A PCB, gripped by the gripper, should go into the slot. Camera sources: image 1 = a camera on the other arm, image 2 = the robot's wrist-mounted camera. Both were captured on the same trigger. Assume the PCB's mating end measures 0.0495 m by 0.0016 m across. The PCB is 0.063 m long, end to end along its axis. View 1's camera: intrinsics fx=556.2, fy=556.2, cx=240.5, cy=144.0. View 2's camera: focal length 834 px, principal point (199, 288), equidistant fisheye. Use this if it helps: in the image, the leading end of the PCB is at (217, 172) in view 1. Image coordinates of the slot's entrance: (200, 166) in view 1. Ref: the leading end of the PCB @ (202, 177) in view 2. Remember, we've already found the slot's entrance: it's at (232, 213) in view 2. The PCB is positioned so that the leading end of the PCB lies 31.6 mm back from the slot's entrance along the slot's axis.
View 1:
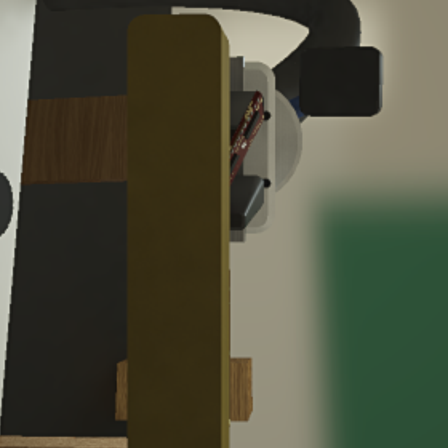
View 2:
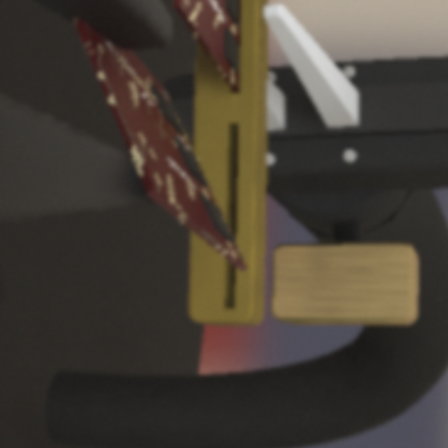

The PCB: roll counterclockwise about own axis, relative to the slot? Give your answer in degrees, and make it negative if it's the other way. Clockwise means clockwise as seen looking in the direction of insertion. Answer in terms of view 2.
26.5

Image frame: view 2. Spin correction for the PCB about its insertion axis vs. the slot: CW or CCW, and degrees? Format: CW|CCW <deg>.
CW 26.5

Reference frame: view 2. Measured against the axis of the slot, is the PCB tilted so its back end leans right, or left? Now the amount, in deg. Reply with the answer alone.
1.3° left

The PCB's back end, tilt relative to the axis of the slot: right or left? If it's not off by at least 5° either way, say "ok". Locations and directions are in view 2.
ok

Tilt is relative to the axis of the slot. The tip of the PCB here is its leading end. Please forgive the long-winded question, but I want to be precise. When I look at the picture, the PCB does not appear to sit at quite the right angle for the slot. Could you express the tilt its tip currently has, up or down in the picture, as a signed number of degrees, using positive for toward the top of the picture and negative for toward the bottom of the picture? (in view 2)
-4.0°

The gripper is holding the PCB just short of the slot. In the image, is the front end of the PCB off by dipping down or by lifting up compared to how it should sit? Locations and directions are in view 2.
down

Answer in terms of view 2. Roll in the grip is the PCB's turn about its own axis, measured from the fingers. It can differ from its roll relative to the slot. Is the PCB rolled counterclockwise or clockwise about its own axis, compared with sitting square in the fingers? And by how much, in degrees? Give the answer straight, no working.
26.5° counterclockwise

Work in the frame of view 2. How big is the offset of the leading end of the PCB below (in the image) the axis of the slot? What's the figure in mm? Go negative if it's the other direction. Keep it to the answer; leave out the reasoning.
-3

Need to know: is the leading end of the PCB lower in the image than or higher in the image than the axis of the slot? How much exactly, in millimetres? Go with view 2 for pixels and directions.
3 mm higher

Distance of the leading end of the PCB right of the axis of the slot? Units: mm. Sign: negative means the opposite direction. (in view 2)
0
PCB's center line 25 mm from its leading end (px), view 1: (225, 173)
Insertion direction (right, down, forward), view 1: [-0.08, 0.00, -1.00]
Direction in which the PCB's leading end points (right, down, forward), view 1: [-0.05, -0.07, -1.00]
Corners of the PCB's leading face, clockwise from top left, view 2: (160, 95), (166, 92), (247, 266), (240, 269)
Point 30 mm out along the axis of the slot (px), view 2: (203, 189)
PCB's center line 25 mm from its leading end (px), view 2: (168, 141)
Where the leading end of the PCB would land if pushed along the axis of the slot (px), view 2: (232, 204)
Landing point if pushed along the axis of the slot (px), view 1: (200, 179)

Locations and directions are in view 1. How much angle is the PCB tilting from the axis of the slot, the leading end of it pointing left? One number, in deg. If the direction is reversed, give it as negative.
-1.5

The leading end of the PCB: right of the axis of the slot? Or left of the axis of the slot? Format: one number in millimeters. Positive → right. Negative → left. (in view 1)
0
